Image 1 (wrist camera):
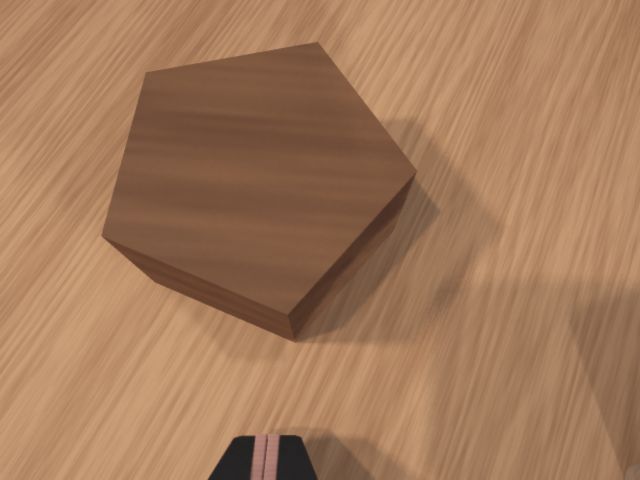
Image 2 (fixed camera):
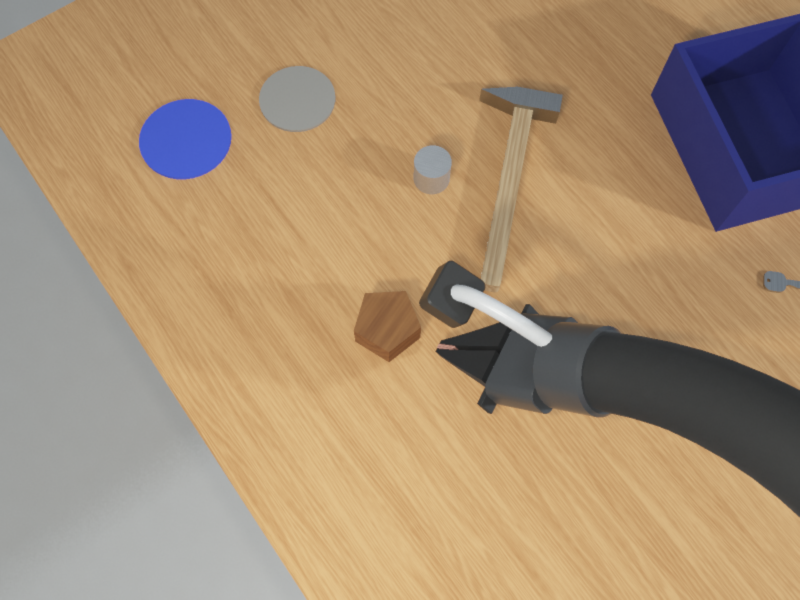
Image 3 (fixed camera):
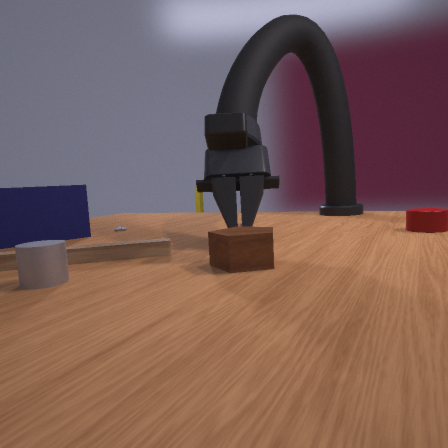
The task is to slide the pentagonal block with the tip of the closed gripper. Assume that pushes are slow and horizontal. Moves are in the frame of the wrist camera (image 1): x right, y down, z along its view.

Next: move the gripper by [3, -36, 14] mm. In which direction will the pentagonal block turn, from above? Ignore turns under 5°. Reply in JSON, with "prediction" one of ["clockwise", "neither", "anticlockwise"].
{"prediction": "anticlockwise"}

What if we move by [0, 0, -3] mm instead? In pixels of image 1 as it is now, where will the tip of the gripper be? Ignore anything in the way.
[267, 453]

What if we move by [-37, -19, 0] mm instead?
[88, 354]
